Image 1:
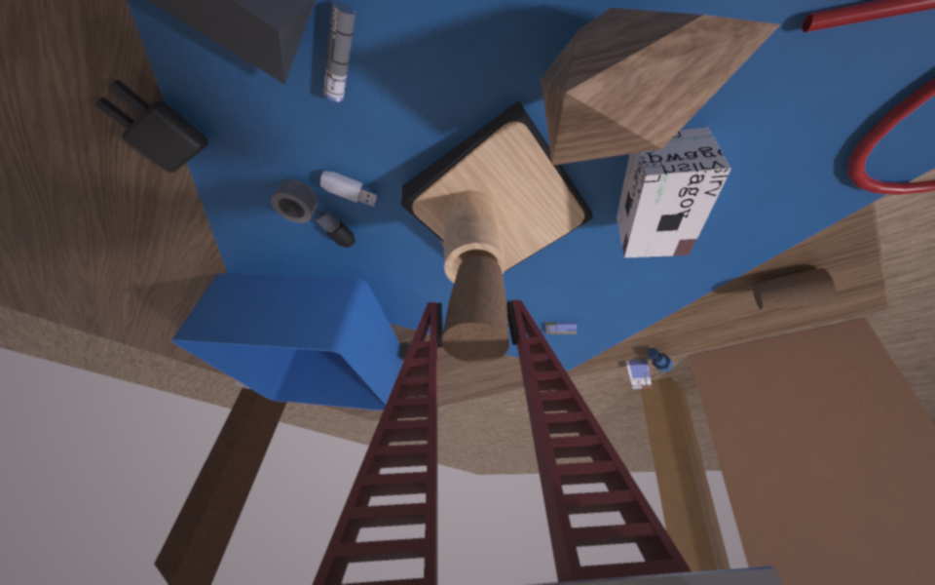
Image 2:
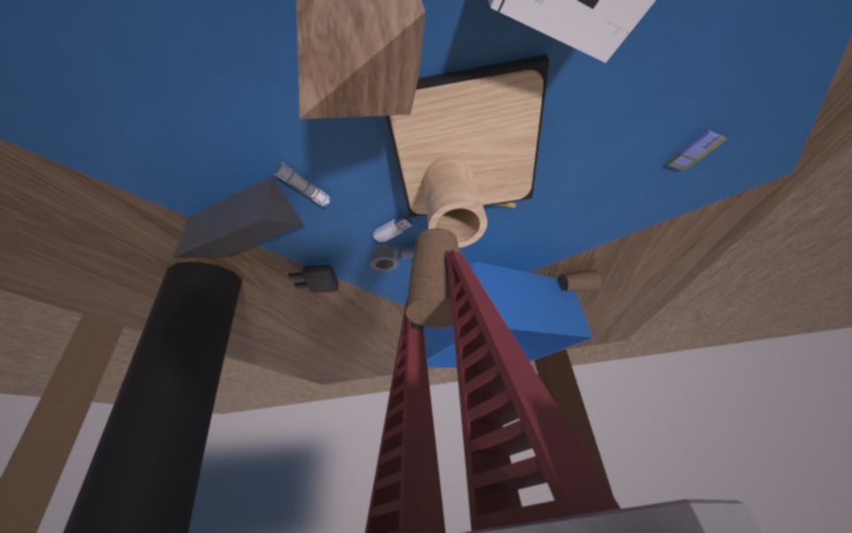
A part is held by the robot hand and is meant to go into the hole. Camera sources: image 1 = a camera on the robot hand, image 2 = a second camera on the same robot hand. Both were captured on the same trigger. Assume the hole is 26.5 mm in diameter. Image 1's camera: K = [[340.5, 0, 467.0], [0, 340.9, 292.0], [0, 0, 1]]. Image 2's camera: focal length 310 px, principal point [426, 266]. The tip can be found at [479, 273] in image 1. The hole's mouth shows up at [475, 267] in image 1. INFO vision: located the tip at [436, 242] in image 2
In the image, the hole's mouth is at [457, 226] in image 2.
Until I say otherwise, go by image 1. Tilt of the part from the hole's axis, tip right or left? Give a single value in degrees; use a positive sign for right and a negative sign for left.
+7
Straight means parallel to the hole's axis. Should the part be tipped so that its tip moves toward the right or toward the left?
Its tip should move toward the left.
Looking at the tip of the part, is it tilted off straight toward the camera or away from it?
Away
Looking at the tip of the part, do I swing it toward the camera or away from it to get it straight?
Toward
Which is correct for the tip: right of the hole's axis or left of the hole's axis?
Right
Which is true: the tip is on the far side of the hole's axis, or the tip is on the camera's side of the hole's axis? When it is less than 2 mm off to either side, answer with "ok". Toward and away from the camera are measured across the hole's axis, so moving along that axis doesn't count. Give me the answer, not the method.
Camera's side
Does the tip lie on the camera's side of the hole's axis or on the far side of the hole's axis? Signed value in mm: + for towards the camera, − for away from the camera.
+17.1
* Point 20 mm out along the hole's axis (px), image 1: [478, 292]
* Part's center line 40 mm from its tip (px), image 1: [475, 340]
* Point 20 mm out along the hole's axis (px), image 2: [462, 250]
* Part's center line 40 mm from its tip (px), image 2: [436, 310]
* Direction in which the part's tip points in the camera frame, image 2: [0.02, -0.79, 0.61]
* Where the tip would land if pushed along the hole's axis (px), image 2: [433, 215]
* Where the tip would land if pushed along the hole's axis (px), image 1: [476, 243]
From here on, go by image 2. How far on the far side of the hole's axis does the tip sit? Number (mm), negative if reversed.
-11.4
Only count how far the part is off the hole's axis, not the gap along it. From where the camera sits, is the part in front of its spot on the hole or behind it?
in front
